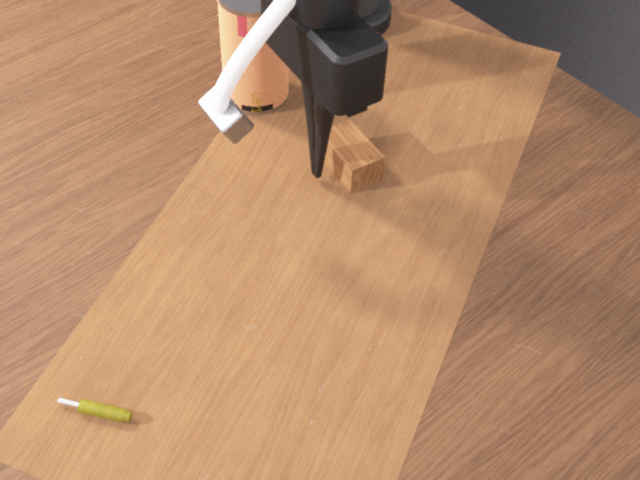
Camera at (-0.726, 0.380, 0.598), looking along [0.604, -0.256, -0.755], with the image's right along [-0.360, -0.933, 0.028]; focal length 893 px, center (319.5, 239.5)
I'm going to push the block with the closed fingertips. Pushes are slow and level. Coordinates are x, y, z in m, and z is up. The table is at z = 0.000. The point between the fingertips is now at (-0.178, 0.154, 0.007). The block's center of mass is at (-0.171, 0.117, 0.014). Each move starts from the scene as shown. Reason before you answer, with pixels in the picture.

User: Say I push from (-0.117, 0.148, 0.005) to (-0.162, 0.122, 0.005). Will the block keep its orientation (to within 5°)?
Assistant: Center of mass: (350, 155)
Path: (299, 133) to (341, 157)
The line of the push goes through the center of mass.
That leaves almost no lever to turn it.
Answer: Yes.

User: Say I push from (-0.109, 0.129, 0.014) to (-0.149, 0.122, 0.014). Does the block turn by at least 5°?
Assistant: Center of mass: (350, 155)
Path: (314, 117) to (336, 142)
Looking along the push, its line passes 0.001 m right of the center of mass.
That leaves almost no lever to turn it.
Answer: No

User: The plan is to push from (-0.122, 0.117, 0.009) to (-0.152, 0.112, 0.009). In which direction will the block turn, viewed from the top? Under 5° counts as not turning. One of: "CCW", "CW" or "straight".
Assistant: Center of mass: (350, 155)
Path: (330, 126) to (347, 145)
Looking along the push, its line passes 0.009 m left of the center of mass.
Pushing on the left turns it clockwise.
Answer: CW
